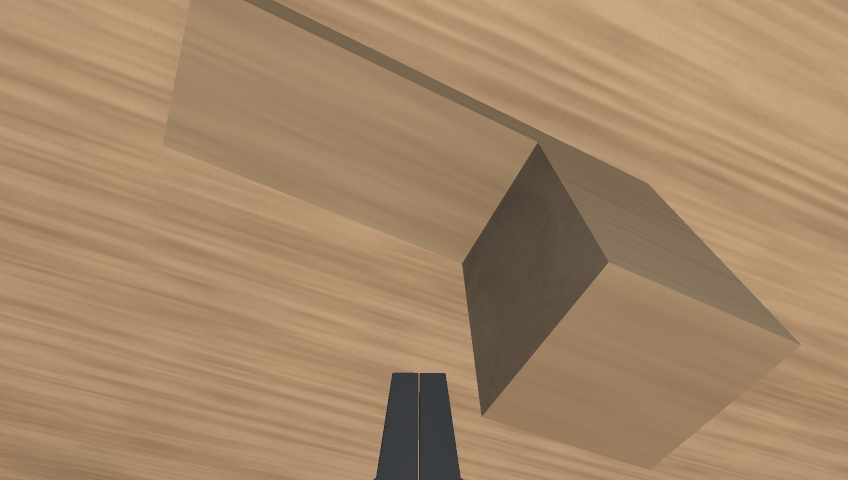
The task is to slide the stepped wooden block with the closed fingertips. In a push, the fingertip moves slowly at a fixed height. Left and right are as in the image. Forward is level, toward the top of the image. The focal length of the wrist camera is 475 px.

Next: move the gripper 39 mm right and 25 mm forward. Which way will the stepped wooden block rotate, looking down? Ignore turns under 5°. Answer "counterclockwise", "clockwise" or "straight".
counterclockwise

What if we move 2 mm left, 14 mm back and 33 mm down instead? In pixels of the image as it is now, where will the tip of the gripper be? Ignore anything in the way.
[414, 347]

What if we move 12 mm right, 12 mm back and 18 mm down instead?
[456, 375]

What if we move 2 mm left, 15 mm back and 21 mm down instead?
[412, 375]

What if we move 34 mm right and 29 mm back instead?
[527, 457]
